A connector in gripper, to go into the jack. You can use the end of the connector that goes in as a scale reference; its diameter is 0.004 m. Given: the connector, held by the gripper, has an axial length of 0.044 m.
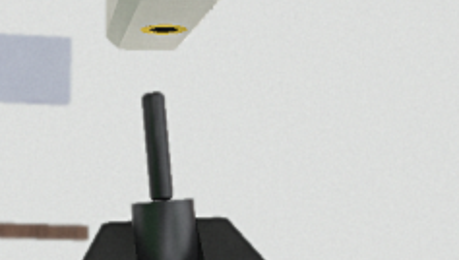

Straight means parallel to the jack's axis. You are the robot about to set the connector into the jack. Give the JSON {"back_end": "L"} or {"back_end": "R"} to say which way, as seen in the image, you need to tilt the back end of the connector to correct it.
{"back_end": "L"}
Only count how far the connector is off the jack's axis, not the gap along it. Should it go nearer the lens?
Yes
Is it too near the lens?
No
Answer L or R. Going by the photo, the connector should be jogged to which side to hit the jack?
R
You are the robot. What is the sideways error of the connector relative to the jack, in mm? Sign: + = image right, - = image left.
-2 mm
